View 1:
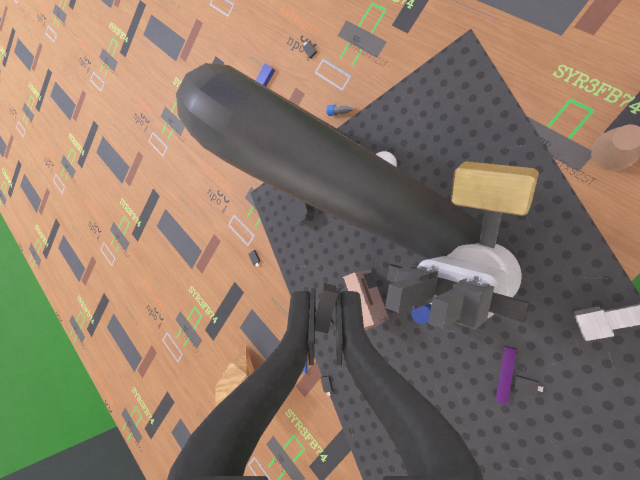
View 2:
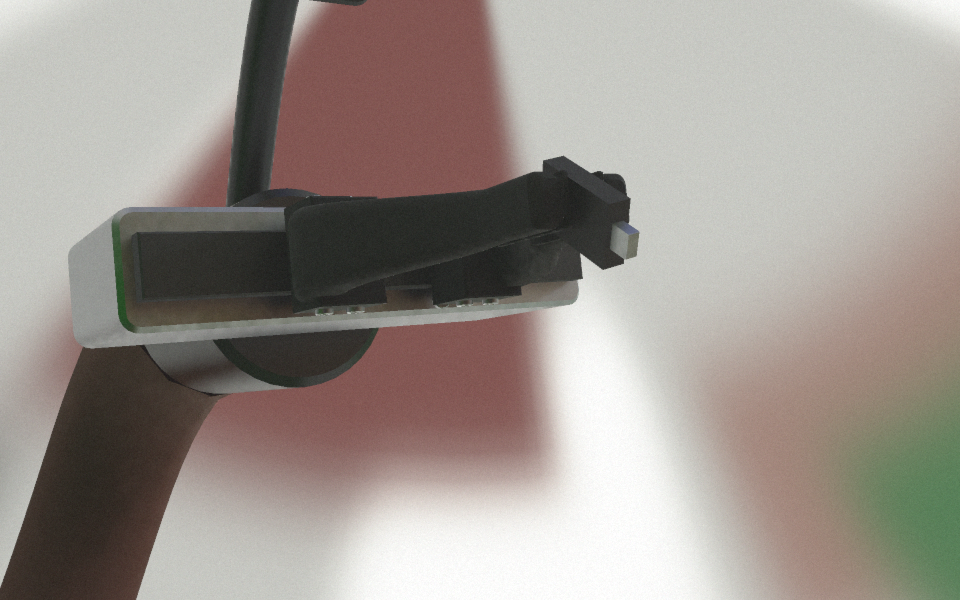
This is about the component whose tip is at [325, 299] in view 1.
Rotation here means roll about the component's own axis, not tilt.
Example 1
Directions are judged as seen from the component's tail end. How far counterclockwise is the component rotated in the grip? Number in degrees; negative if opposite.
-14

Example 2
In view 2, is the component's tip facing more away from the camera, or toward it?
Toward

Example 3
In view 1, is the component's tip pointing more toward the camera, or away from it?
Away
